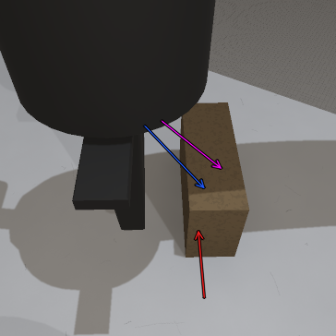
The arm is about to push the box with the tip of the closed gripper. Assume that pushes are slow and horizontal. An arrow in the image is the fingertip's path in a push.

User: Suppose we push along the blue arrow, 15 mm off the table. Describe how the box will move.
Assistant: It slides, and turns clockwise by about 10° (seen from above).
